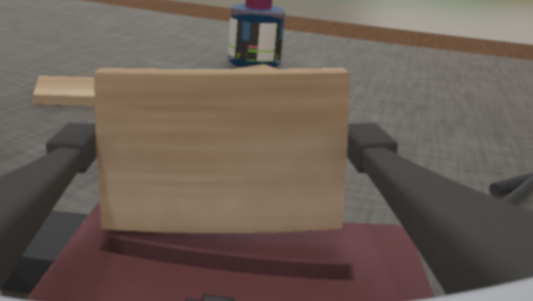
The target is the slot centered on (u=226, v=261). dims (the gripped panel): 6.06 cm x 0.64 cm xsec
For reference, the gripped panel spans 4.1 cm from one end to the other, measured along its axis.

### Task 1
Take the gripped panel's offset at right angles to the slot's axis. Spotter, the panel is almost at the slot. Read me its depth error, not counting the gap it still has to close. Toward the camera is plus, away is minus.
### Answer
-9.9 mm

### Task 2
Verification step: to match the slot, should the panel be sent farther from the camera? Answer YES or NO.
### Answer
NO

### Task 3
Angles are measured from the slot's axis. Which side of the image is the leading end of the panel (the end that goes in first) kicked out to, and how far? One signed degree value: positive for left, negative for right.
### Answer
-4°

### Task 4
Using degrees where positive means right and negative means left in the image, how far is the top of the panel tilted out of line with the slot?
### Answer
-4°

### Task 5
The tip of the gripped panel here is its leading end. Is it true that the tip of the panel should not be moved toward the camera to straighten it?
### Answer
Yes

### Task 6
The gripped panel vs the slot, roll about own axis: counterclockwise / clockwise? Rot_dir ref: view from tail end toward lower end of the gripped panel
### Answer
counterclockwise

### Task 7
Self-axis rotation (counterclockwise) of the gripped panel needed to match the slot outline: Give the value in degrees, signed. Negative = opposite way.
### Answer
-7
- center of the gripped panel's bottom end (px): (221,227)
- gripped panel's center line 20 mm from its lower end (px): (221,155)
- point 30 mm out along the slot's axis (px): (235,151)
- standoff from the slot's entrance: 3.6 mm
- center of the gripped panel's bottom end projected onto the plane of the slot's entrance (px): (220,239)
